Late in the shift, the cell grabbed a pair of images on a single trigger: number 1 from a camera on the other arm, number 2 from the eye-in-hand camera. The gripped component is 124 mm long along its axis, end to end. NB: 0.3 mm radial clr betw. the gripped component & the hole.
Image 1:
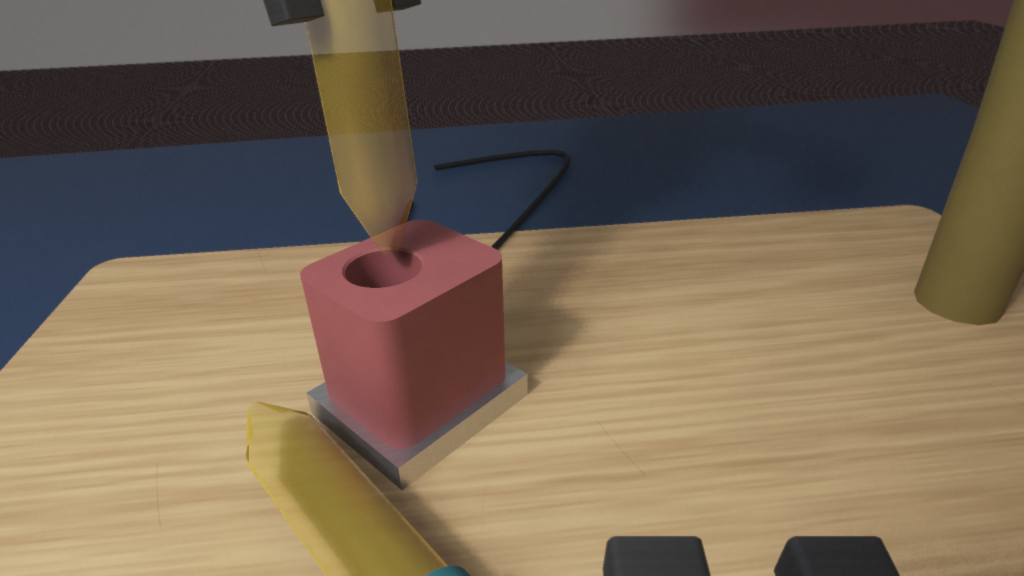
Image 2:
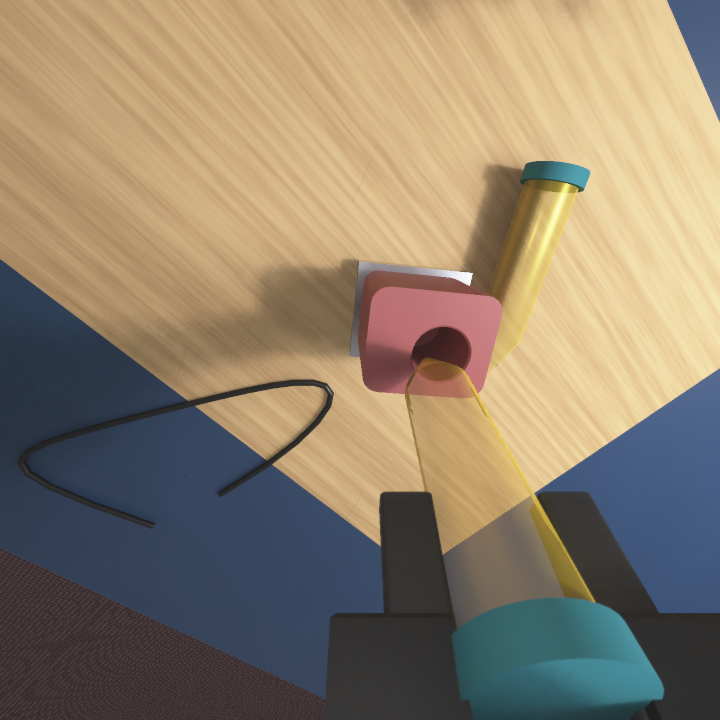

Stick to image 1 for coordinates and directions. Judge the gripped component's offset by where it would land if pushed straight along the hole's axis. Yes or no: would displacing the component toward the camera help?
Yes
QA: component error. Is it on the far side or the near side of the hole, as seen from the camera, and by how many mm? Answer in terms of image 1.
Far side, 7.1 mm
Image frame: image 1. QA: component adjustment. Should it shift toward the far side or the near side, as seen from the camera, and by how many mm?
Near side, 7.1 mm
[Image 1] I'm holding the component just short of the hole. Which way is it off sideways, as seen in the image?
Right.
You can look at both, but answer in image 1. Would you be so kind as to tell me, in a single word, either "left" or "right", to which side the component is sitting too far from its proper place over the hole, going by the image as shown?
right
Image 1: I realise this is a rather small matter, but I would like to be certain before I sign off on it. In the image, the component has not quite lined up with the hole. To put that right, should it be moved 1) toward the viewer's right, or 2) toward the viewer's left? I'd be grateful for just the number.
2
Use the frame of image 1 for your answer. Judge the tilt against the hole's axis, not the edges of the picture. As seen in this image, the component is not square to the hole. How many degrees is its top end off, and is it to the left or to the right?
1.6 degrees, to the left
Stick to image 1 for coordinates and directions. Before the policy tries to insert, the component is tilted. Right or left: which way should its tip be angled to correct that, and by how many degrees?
Left, 1.6 degrees
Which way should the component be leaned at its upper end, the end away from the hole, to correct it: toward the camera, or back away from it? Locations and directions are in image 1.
Toward the camera
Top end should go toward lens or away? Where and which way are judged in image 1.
toward
